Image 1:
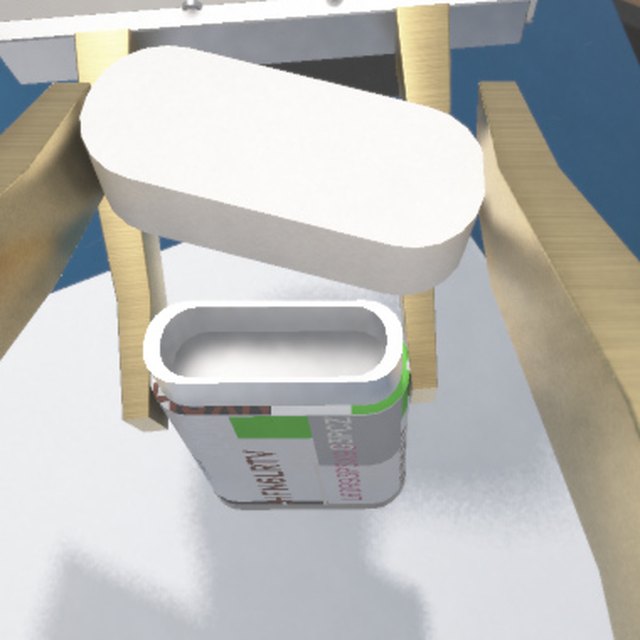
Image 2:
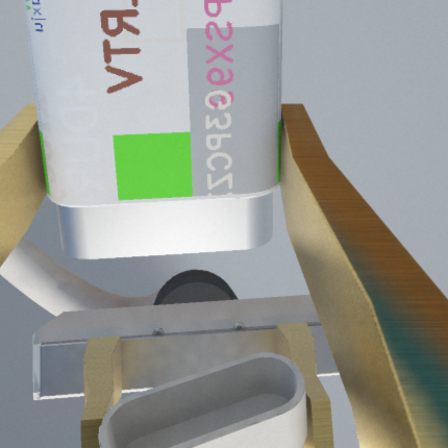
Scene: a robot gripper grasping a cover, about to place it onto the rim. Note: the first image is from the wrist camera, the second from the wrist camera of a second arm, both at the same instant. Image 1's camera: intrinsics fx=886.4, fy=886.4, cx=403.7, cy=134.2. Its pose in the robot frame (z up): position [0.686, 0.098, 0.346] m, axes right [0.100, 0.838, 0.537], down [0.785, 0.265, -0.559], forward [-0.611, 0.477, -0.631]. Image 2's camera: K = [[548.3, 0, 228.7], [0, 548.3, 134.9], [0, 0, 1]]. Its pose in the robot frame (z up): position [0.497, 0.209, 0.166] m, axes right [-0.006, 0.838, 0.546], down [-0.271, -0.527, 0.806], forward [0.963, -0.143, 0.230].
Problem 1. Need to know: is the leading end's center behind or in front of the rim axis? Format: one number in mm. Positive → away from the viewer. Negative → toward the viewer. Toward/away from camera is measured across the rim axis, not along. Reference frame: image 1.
+1

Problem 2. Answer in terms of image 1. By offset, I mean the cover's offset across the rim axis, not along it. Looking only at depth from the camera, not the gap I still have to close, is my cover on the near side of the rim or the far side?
It's on the far side.

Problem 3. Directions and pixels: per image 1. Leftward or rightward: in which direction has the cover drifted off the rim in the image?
Rightward

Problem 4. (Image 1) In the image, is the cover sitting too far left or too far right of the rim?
Right

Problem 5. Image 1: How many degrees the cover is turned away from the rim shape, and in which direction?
13.6° clockwise

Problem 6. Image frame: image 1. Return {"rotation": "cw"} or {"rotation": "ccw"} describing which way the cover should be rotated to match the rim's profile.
{"rotation": "ccw"}

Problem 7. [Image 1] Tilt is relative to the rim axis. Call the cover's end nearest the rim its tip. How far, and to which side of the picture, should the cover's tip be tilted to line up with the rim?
3.7° to the right

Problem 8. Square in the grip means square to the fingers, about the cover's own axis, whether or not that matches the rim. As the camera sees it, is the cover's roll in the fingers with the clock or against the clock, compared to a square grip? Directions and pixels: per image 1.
with the clock

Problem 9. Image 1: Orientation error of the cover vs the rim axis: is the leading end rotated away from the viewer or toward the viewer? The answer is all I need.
away

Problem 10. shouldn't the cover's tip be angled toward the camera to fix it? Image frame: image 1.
yes
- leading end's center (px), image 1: (287, 198)
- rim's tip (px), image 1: (273, 340)
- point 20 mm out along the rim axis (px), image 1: (261, 294)
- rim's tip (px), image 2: (169, 236)
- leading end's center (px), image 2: (204, 403)
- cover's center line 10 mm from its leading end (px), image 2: (208, 431)
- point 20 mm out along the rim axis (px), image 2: (173, 310)
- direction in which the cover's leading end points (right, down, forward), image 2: [-0.09, -0.93, -0.37]
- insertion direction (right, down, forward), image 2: [-0.02, -0.95, -0.31]
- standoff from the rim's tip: 47 mm
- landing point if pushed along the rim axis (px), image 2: (198, 240)
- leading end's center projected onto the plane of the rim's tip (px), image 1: (310, 327)
